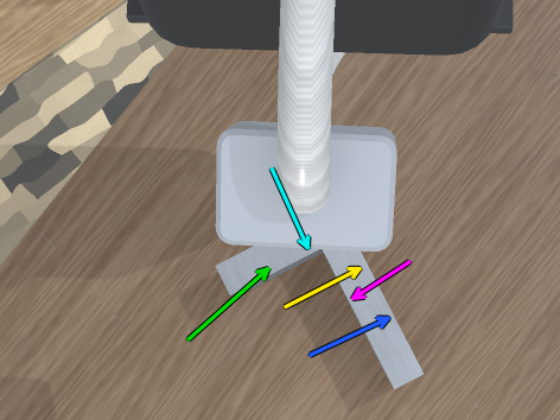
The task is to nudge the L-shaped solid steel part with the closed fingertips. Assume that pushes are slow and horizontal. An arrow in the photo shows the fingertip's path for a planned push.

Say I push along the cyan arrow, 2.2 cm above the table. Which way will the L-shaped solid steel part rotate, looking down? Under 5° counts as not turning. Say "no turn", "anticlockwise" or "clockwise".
no turn
